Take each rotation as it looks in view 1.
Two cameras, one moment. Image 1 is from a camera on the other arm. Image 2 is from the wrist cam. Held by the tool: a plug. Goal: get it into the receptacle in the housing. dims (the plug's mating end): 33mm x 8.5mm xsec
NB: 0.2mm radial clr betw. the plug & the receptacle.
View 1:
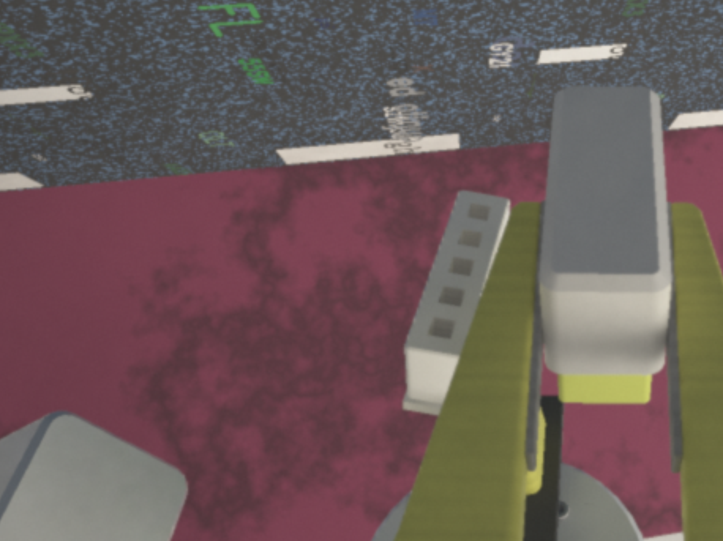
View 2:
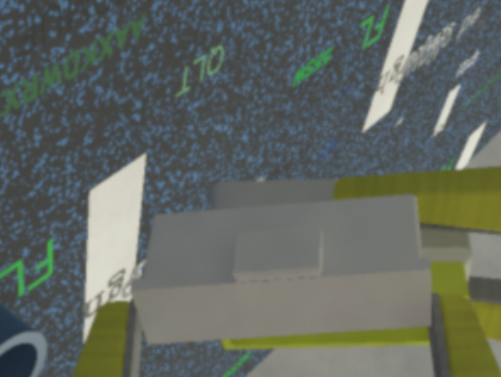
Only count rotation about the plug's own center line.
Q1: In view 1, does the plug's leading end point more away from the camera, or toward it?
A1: Toward
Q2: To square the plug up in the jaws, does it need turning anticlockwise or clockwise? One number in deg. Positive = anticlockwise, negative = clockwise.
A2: 6
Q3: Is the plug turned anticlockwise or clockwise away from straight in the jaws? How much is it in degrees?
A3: Clockwise, 6°
